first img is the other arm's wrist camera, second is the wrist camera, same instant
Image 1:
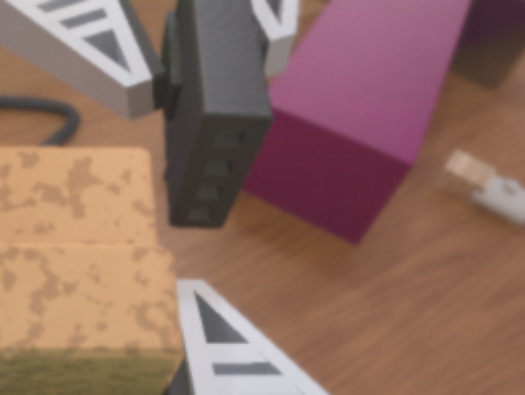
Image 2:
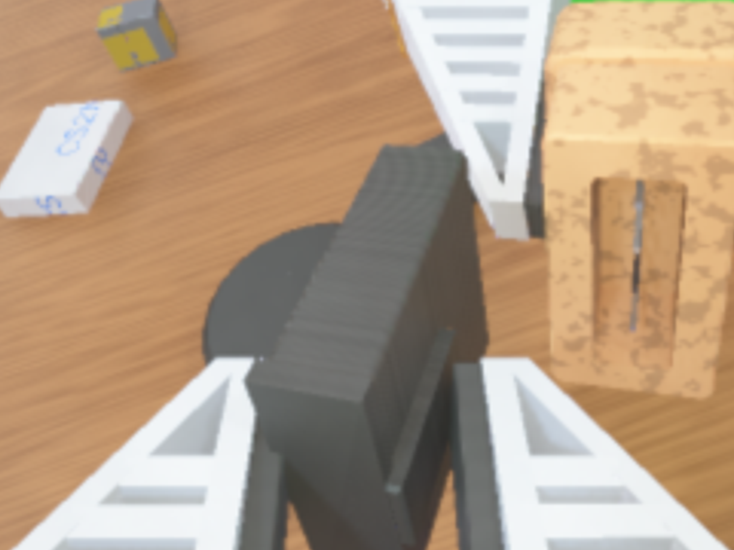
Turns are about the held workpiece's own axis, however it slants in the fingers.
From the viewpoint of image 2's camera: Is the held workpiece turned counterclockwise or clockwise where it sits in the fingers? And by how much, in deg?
Counterclockwise, 10.1°

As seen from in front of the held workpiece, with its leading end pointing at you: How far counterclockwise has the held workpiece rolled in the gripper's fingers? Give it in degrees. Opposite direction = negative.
-10.1

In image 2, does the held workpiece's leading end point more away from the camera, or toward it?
Away

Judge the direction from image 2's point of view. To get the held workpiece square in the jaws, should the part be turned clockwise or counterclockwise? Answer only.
Clockwise
